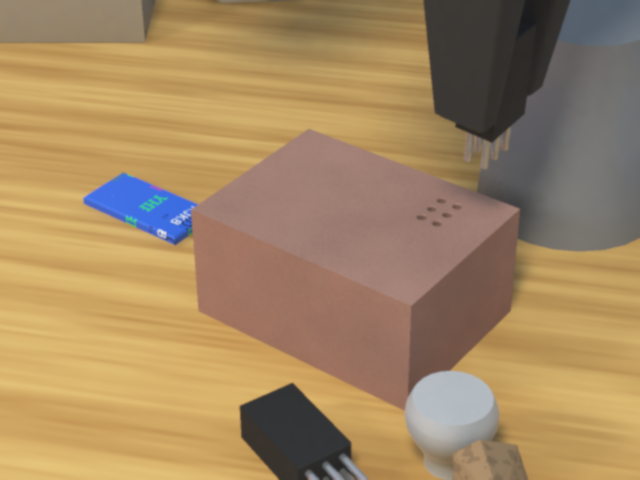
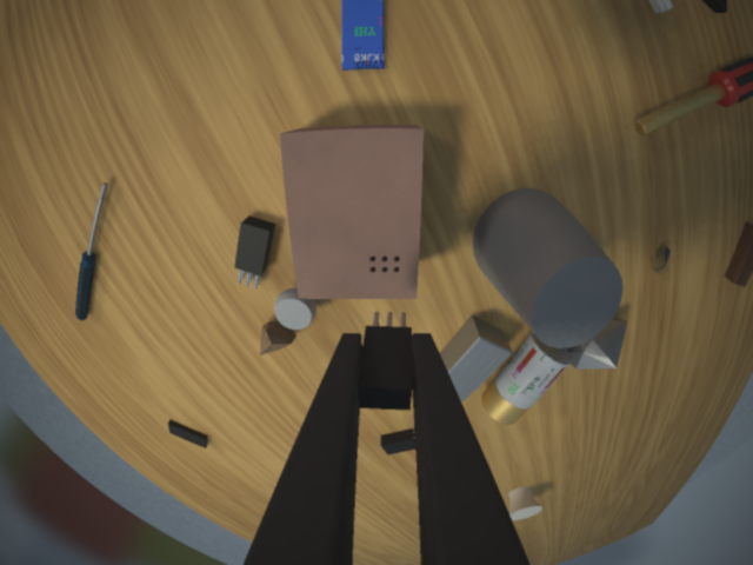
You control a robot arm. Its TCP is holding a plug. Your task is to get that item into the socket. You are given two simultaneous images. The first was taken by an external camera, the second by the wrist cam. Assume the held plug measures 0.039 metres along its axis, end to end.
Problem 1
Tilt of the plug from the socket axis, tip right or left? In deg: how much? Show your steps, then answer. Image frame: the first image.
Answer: Tip at [486, 154]
10 mm back along its center line: [489, 123]
If it were straight, that would be at [488, 121]
The difference has a component of 1.4 px right
At about 3.87 px/mm, that's 1.4 / 3.87 = 0.4 mm
Its rear end leans asin(0.4 / 10) = 2° that way, so its tip points left
Answer: 2° left
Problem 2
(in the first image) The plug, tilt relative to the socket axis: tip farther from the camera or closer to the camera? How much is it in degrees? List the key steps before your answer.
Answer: Tip at [486, 154]
10 mm back along its center line: [489, 123]
If it were straight, that would be at [488, 121]
The difference has a component of 1.6 px closer to the camera
At about 1.95 px/mm, that's 1.6 / 1.95 = 0.8 mm
Its rear end leans asin(0.8 / 10) = 5° that way, so its tip points farther from the camera
Answer: 5° farther
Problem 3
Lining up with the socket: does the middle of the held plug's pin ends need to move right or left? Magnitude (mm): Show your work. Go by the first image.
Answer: Tip at [486, 154], socket at [439, 211]
Gap along the axis ≈ 22.2 mm
Pushed straight in, it lands at [481, 223]
Its miss has a component of 42.4 px right
Scale that way ≈ 3.65 px/mm
Offset = 42.4 / 3.65 = 11.6 mm
Answer: 11.6 mm left
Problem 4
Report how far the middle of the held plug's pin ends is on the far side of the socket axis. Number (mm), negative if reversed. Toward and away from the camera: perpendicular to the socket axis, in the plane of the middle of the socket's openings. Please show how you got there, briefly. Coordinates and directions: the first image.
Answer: The first image: tip at [486, 154], socket at [439, 211]
The second image: tip at [390, 318], socket at [385, 264]
Let g be the gap along the axis, d the offset away from the first image's camera, and s the offset to the right in the first image
s ≈ 11.6 mm
In the first image it looks 15.8 mm out along the axis: 0.83 g + 0.56 d - 0.01 s = 15.8
In the second image it looks 2.2 mm across the axis (right is positive): 0.86 d + 0.52 s = 2.2
Solving: g = 22.2 mm, d = -4.5 mm
Answer: -4.5
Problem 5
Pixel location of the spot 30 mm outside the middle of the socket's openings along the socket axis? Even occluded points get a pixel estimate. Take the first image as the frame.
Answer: [444, 117]
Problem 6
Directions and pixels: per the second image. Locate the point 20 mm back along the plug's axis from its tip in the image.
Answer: [387, 356]
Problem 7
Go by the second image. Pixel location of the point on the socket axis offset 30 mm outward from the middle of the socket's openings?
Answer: [384, 303]
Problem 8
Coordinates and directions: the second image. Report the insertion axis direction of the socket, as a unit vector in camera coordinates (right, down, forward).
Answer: [0.00, -0.50, 0.86]
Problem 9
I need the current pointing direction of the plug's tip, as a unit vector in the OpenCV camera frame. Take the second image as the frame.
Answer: [0.05, -0.56, 0.82]
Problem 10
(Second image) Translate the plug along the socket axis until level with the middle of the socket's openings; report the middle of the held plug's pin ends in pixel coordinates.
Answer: [389, 289]
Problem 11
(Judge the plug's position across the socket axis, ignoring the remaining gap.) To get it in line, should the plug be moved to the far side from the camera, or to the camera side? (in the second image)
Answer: To the camera side, 12.3 mm.
